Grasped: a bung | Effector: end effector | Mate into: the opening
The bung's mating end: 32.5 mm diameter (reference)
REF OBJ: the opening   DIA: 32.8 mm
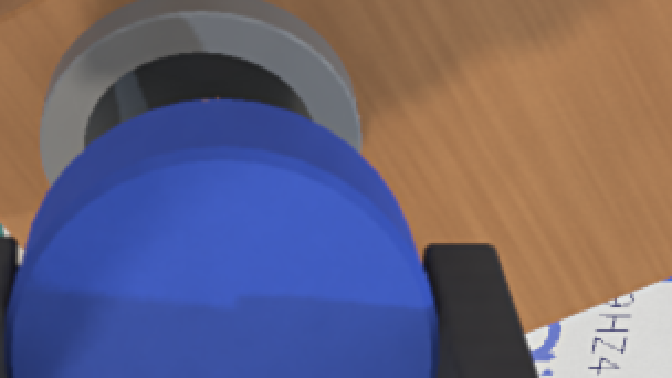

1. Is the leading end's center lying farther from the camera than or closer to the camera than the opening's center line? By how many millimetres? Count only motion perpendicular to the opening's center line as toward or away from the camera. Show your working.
Leading end at (216, 185), opening at (200, 148)
Gap along the axis ≈ 7.7 mm
Pushed straight in, it lands at (216, 147)
Its miss has a component of 1.6 px closer to the camera
Scale that way ≈ 5.68 px/mm
Offset = 1.6 / 5.68 = 0.3 mm
So: 0.3 mm closer
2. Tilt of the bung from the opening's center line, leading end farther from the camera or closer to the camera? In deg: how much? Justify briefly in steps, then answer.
If it were straight, the bung would be seen about 42° from end-on
It's seen about 27° from end-on
Its back end leans 42 - 27 = 15° closer to the camera, so its leading end points farther from the camera
So: 15° farther
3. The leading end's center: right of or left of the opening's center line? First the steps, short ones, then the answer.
Leading end at (216, 185), opening at (200, 148)
Gap along the axis ≈ 7.7 mm
Pushed straight in, it lands at (216, 147)
Its miss has a component of 15.9 px right
Scale that way ≈ 7.13 px/mm
Offset = 15.9 / 7.13 = 2.2 mm
So: Right
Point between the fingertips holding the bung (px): (219, 292)
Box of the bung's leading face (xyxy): [126, 99, 307, 269]
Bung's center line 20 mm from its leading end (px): (218, 265)
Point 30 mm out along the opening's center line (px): (200, 321)
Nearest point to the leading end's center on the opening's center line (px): (200, 187)
